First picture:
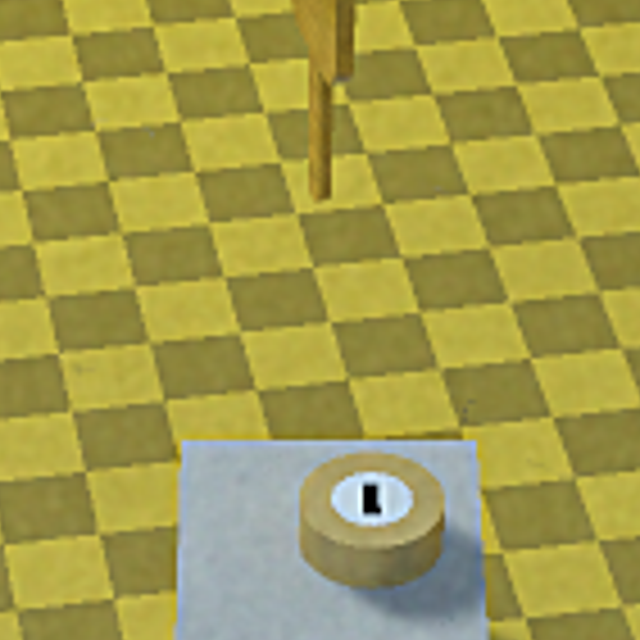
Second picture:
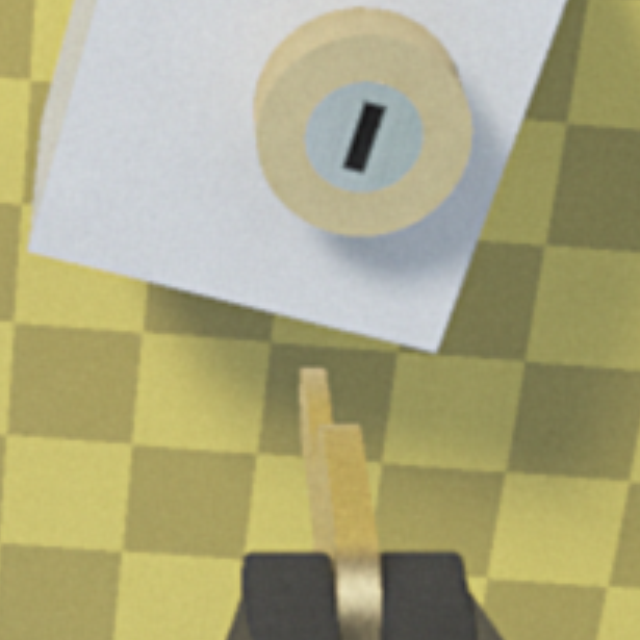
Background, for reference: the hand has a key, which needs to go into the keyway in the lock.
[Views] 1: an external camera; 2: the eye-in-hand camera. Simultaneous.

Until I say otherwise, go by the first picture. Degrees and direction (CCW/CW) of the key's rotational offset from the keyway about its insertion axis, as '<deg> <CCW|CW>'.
15 CCW
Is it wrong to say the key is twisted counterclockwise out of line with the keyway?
No
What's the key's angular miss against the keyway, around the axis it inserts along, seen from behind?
15 degrees counterclockwise
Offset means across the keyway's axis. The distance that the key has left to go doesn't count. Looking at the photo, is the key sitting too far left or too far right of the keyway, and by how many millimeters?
Too far left, 10.5 mm
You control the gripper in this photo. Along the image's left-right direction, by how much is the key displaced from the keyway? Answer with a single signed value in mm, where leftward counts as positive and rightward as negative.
+10.5 mm
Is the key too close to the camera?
Yes.
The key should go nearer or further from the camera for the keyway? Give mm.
Further, 0.8 mm.
